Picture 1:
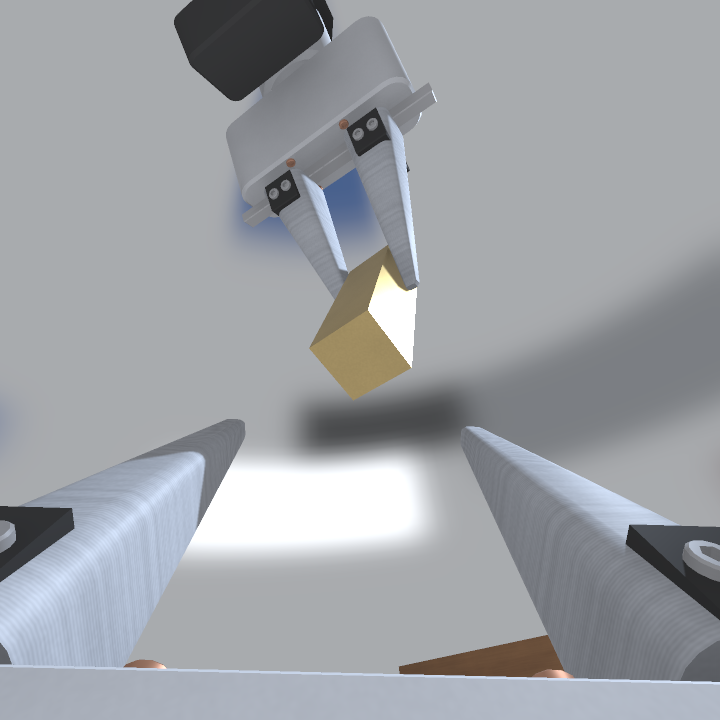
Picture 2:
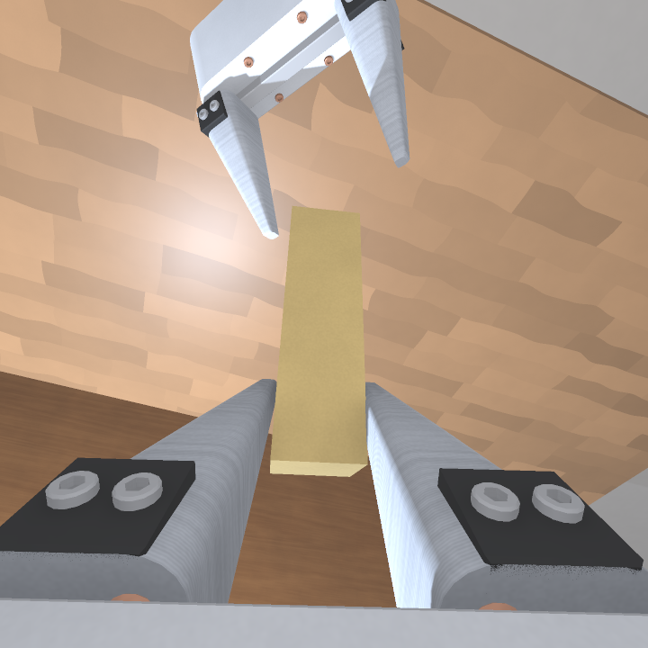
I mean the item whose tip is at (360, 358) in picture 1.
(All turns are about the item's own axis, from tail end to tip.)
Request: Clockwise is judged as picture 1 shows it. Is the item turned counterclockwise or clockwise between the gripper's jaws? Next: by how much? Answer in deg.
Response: 5 degrees counterclockwise

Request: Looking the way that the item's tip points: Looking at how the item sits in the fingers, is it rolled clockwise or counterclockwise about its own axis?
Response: Clockwise
